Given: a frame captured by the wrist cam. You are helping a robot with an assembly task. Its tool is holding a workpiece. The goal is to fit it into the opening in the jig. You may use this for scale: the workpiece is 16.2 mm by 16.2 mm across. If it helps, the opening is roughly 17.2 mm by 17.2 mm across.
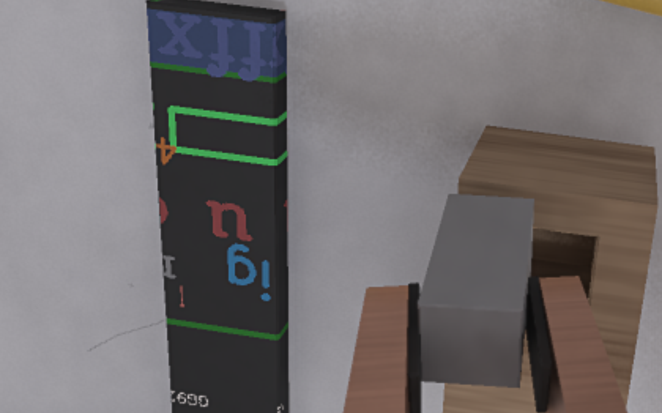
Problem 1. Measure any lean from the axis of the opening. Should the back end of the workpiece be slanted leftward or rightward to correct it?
It should be slanted leftward.
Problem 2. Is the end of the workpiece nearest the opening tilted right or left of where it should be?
left
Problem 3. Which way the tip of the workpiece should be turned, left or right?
It should be turned to the right.
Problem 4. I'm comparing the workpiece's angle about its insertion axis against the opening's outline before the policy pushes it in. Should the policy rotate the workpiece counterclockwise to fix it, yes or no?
No.
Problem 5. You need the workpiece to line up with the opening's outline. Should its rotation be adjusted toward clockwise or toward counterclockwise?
It should be adjusted toward clockwise.
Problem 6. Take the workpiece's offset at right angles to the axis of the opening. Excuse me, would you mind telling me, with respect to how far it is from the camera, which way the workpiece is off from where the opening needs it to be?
Too near the camera
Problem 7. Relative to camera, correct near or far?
Far
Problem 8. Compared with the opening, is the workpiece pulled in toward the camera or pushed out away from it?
Pulled in
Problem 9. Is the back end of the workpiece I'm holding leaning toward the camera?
No.
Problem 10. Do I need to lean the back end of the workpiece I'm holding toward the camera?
Yes.
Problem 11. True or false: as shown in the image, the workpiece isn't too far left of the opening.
False
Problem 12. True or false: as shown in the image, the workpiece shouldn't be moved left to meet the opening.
True
